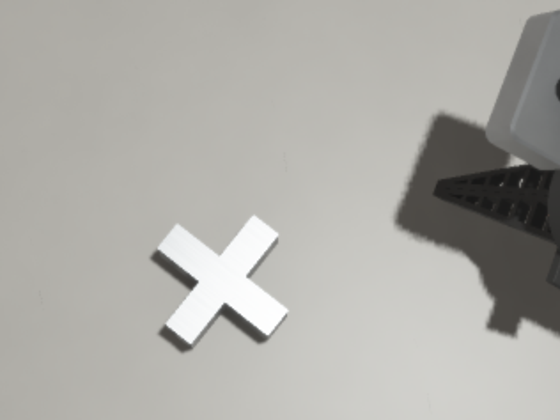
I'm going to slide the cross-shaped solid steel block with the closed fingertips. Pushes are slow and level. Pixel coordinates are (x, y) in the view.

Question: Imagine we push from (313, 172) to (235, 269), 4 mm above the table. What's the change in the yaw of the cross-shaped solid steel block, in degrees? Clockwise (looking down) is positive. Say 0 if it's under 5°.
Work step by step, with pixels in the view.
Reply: In the view, it goes mostly down.
The center of mass is at (222, 282).
The push's line passes through the center of mass.
Pushing down, through the center of mass, slides it with almost no turn.
Answer: 0
